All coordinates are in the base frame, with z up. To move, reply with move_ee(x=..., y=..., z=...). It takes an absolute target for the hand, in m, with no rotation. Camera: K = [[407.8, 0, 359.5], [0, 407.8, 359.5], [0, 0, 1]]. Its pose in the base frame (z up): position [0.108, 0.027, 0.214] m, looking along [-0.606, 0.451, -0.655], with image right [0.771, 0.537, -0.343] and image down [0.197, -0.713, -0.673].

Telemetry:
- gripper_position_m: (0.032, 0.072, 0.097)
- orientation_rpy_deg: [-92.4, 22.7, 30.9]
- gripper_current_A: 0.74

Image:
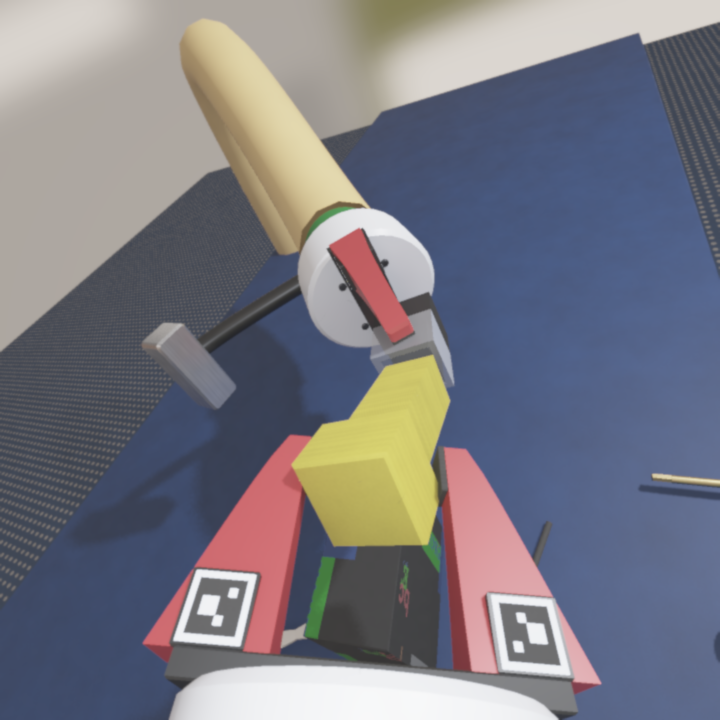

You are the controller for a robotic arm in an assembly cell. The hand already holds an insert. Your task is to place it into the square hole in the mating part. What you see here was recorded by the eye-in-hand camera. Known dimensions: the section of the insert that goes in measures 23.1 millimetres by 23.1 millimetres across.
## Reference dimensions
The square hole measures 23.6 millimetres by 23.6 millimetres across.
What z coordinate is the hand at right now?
0.097

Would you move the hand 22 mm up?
move_ee(x=0.032, y=0.072, z=0.119)
